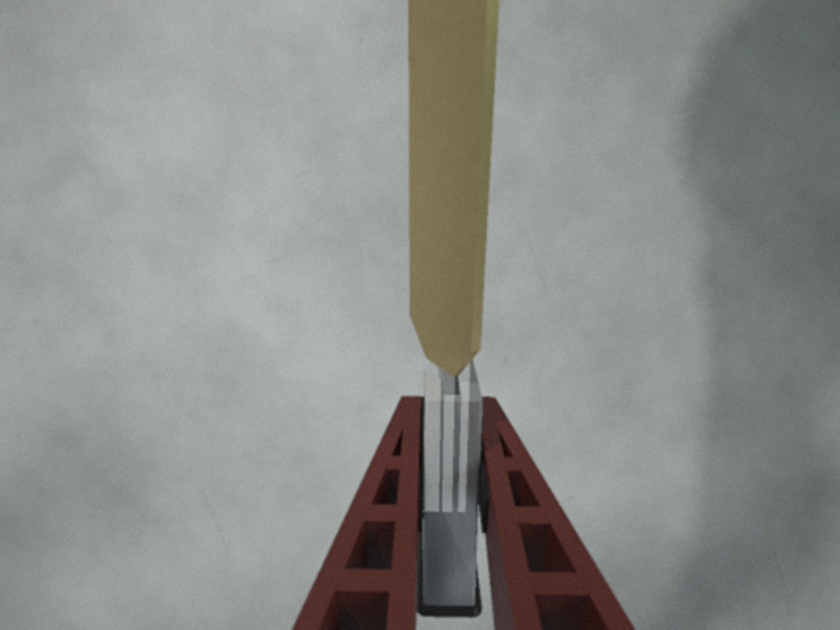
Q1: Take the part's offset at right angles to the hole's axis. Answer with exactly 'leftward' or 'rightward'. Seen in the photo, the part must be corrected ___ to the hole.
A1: rightward

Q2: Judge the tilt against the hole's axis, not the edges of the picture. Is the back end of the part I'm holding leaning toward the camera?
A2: Yes.

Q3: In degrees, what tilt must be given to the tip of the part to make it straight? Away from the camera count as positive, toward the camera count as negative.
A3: -7°

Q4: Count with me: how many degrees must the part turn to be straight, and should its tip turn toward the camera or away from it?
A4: 7 degrees, toward the camera.

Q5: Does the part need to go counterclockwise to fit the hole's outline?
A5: No
